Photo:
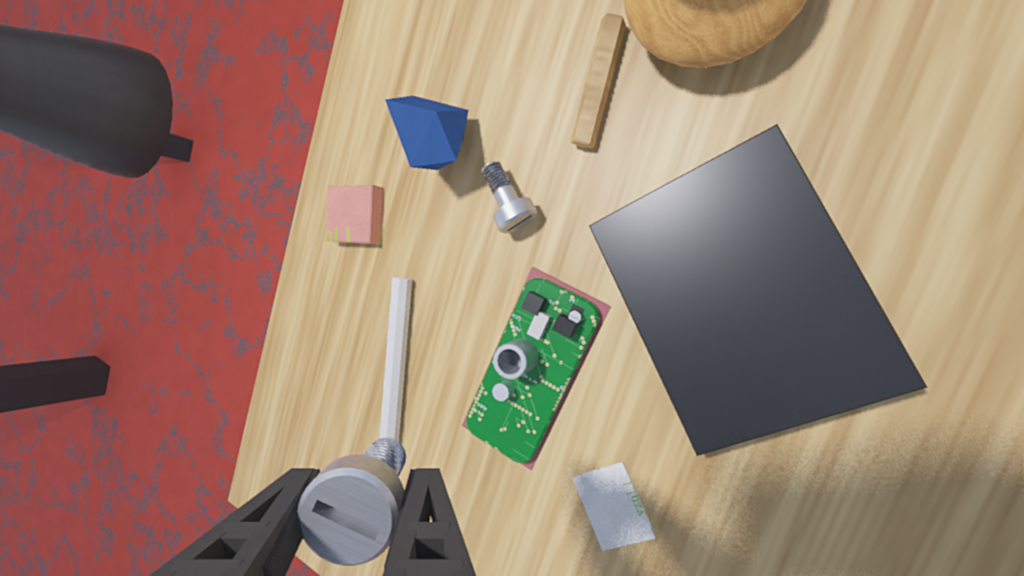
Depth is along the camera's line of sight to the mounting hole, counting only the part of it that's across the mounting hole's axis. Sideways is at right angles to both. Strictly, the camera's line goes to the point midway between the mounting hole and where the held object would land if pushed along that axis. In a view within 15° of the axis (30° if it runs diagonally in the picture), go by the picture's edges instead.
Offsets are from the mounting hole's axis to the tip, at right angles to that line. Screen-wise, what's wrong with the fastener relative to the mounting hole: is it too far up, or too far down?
It's too far down on the screen.
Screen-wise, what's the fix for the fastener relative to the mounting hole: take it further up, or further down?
Take it further up on the screen.
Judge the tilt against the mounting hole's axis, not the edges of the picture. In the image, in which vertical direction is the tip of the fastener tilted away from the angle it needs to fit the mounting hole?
Up
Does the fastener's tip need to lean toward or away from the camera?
It needs to lean toward the camera.
